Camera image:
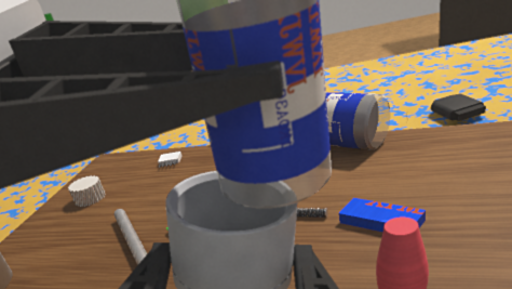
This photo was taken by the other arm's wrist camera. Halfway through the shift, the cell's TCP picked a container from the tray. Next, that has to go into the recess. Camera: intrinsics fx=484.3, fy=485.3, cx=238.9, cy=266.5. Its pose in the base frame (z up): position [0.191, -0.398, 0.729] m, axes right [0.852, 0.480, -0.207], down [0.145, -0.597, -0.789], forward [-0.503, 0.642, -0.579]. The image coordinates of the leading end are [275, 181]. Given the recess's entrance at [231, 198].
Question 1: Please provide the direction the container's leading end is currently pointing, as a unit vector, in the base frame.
[-0.04, 0.01, -1.00]

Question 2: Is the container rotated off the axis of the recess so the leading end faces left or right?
Right

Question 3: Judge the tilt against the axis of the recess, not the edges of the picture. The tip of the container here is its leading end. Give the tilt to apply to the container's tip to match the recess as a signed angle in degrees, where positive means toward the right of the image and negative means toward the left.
-10°

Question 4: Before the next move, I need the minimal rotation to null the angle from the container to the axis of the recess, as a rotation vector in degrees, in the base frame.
[-6, 9, 0]

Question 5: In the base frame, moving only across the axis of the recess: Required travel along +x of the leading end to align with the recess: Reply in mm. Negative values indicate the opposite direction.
-14.8
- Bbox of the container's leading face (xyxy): [227, 158, 326, 208]
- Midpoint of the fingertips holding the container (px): [285, 53]
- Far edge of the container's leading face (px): [274, 159]
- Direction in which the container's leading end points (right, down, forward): [0.18, 0.78, 0.60]
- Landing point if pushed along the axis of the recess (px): [274, 201]
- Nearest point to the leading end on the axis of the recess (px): [231, 178]
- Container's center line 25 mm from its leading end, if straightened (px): [279, 113]
